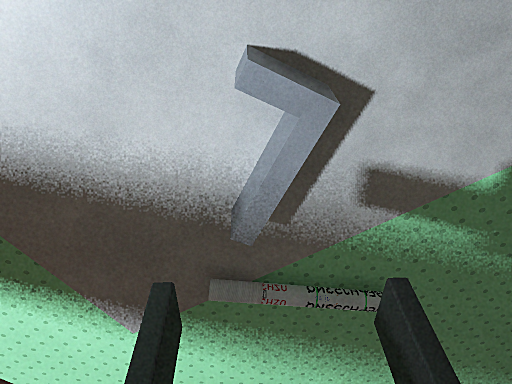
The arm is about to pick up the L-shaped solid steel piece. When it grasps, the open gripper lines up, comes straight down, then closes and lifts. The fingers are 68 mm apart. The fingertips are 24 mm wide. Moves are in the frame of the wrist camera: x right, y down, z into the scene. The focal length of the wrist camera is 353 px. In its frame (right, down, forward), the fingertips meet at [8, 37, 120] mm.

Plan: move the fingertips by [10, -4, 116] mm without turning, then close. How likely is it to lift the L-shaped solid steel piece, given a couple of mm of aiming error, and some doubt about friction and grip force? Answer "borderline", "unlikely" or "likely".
unlikely
